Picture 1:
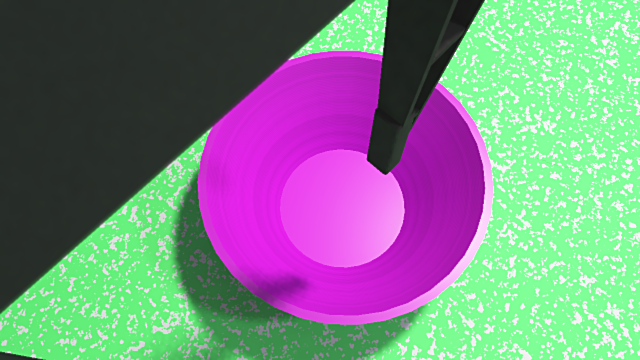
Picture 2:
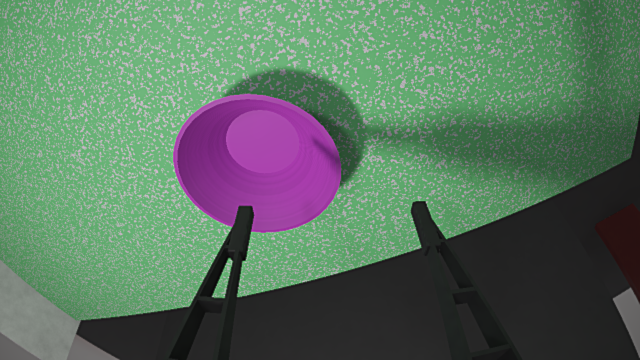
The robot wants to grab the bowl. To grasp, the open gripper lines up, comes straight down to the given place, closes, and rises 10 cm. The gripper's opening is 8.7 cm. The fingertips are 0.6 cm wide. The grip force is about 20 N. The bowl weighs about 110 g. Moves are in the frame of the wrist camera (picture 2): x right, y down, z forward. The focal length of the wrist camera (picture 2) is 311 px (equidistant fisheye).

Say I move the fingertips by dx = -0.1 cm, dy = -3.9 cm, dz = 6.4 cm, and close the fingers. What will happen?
It swings in the fingers, since they grip too far from its center of mass.
